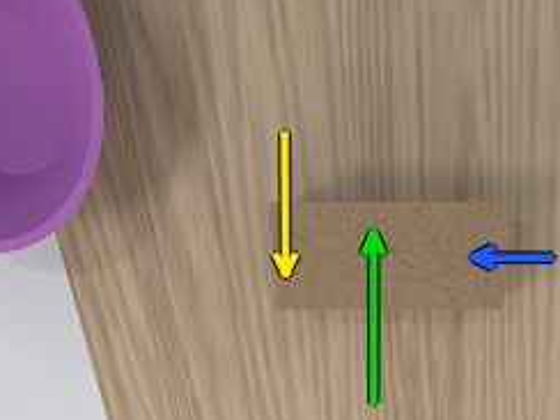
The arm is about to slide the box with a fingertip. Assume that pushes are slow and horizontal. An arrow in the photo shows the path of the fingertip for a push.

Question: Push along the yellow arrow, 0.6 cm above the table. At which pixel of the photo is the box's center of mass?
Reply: [389, 257]

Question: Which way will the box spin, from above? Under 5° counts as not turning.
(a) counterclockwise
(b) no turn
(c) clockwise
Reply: a
